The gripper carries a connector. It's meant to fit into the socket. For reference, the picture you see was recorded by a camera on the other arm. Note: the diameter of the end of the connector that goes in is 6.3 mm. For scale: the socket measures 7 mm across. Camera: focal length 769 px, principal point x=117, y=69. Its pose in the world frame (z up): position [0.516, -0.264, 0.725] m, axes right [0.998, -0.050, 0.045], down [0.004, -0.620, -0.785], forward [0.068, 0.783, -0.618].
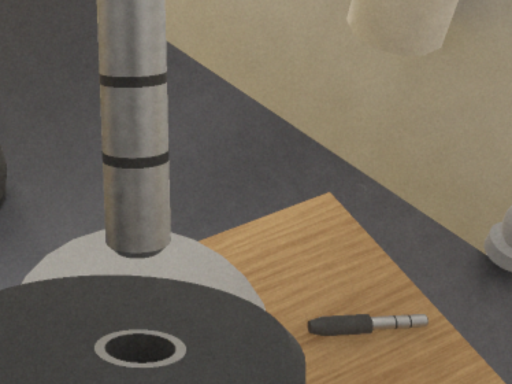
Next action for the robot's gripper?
Tilt the connector's rear end 2° to the right and 5° away from the viewer, pivoting on its tip. Then push it straight in.
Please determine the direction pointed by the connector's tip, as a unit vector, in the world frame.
[0.05, -0.51, -0.86]
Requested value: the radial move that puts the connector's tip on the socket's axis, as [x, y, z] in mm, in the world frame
[0.2, -0.2, 0.1]
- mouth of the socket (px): x=140, y=348
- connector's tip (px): x=138, y=249
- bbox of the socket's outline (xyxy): [104, 333, 176, 363]
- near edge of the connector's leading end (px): x=138, y=258
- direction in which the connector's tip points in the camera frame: [0.03, 0.99, 0.14]
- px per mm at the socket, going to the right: 10.2
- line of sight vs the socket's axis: 67°
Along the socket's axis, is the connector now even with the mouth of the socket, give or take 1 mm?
no
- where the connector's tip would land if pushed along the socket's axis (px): x=137, y=347
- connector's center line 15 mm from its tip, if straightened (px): x=139, y=96
